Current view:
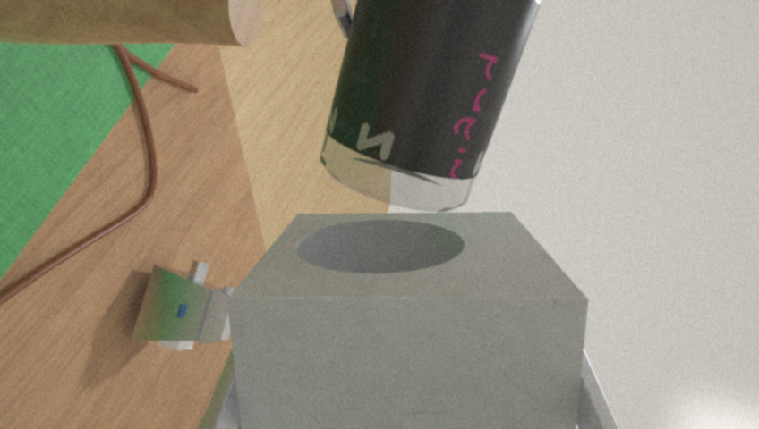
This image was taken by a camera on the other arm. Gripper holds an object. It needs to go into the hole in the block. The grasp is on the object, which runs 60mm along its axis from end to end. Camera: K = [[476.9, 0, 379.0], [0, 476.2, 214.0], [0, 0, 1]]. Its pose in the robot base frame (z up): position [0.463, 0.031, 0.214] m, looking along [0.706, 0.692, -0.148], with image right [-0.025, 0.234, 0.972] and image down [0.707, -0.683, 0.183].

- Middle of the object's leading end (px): [392, 182]
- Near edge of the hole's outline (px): [379, 273]
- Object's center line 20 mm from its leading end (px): [415, 106]
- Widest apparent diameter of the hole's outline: 169 px
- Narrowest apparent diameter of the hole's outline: 53 px
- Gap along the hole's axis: 15 mm
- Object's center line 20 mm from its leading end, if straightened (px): [391, 102]
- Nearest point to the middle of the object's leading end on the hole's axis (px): [378, 185]
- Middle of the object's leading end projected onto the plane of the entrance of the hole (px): [393, 238]
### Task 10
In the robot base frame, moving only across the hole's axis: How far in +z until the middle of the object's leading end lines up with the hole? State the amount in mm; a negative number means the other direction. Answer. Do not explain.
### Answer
-3
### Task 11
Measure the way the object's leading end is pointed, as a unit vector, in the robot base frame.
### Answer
[0.88, -0.44, -0.15]
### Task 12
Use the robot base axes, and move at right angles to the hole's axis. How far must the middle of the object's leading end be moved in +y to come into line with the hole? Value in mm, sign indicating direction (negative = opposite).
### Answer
-4
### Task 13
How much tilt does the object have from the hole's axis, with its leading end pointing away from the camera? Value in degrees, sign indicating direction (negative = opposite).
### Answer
+5.8
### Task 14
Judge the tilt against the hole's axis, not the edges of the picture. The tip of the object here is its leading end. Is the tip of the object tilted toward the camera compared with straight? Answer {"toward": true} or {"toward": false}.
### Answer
{"toward": false}
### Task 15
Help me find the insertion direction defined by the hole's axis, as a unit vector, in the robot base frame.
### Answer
[0.86, -0.48, 0.16]
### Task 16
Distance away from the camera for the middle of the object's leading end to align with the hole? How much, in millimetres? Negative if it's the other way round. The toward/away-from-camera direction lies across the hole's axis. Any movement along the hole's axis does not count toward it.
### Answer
-3
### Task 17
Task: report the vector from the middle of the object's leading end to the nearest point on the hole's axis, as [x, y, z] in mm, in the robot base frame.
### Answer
[-1.4, -3.6, -2.9]
